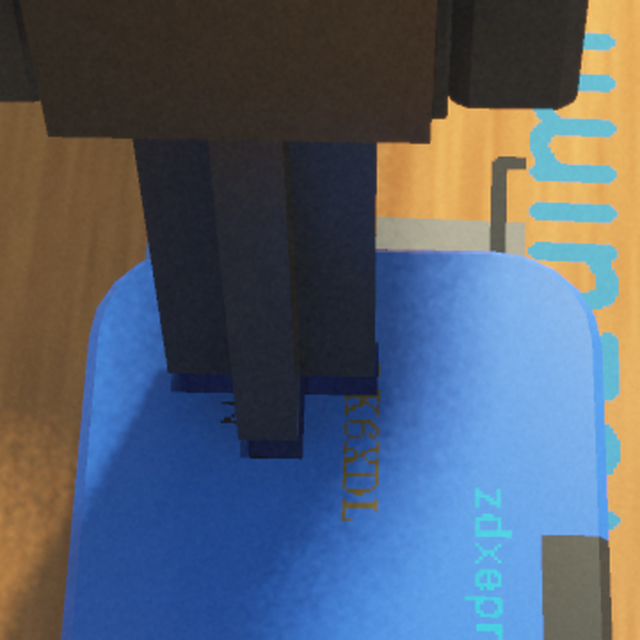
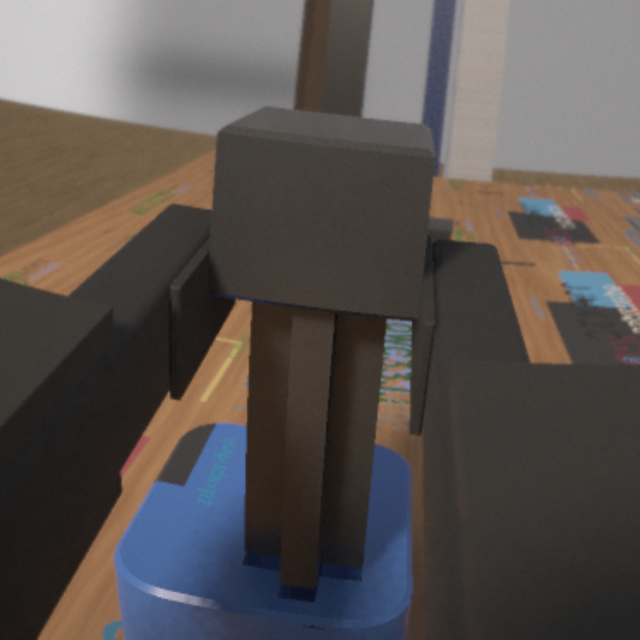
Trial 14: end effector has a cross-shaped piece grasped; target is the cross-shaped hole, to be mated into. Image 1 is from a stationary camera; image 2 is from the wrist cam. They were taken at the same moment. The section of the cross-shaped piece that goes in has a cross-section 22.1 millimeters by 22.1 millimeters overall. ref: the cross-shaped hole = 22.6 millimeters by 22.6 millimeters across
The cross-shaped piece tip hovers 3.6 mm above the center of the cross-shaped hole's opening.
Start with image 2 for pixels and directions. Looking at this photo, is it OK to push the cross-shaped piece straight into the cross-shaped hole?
Yes. It's lined up and straight, so slide it straight in.
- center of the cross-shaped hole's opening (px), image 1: [275, 367]
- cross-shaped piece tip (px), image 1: [272, 349]
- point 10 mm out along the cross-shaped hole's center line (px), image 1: [272, 319]
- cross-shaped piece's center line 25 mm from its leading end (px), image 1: [263, 220]
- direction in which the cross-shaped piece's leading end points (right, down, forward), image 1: [-0.01, 0.48, 0.88]
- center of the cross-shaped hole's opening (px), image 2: [303, 563]
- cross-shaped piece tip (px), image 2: [305, 550]
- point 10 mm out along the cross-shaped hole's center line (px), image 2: [305, 526]
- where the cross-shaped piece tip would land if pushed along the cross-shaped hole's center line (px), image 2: [304, 564]
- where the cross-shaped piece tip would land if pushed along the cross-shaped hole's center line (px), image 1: [273, 366]
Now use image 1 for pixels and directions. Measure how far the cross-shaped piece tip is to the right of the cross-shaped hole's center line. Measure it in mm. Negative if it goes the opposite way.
0
